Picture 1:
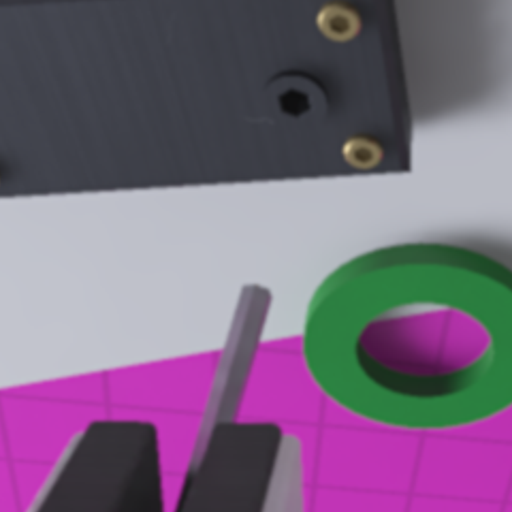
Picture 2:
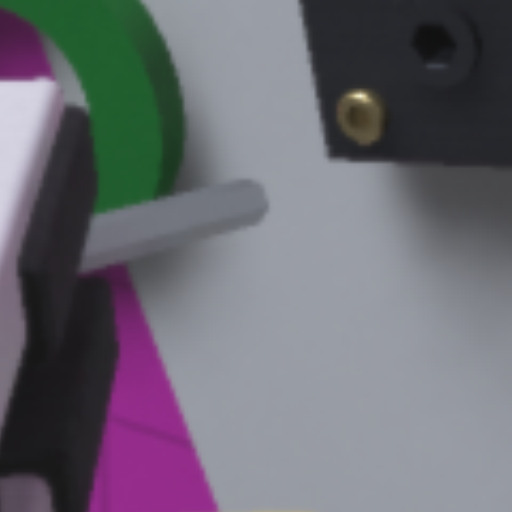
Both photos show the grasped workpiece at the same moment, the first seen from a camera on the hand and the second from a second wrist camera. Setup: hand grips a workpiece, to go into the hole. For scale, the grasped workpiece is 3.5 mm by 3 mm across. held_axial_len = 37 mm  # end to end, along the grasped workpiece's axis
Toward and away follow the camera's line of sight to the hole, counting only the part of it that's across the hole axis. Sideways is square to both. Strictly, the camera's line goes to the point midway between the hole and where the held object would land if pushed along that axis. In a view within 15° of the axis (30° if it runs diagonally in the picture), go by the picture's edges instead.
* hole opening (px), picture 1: [295, 103]
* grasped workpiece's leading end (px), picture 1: [258, 290]
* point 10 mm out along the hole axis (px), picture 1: [288, 154]
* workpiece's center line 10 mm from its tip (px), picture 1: [233, 373]
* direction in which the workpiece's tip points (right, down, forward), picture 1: [0.18, -0.91, 0.37]
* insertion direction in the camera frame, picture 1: [-0.03, -0.77, 0.63]
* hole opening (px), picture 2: [433, 45]
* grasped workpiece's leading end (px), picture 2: [255, 200]
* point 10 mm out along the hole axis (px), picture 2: [385, 90]
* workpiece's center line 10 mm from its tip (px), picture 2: [150, 227]
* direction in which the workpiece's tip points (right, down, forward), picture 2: [0.64, -0.16, 0.75]
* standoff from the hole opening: 33 mm
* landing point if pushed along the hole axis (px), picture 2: [436, 32]
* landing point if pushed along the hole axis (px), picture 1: [284, 100]
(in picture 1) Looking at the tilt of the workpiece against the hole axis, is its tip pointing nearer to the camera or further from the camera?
nearer
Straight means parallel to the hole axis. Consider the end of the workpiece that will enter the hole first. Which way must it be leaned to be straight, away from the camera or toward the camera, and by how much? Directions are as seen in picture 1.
Away from the camera, 19.7°
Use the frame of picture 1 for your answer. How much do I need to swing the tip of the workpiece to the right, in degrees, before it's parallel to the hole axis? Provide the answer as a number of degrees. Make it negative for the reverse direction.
-7.7
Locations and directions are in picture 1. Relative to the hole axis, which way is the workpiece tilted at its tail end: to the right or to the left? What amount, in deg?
7.7° left
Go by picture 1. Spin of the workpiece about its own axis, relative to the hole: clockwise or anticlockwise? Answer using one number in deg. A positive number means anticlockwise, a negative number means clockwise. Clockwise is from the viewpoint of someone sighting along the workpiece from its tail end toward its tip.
-6.6
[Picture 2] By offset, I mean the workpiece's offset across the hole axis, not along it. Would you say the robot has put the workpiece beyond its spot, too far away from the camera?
No
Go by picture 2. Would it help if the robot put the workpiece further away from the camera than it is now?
Yes
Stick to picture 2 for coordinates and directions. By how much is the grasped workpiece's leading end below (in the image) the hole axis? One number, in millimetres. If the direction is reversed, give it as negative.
-1
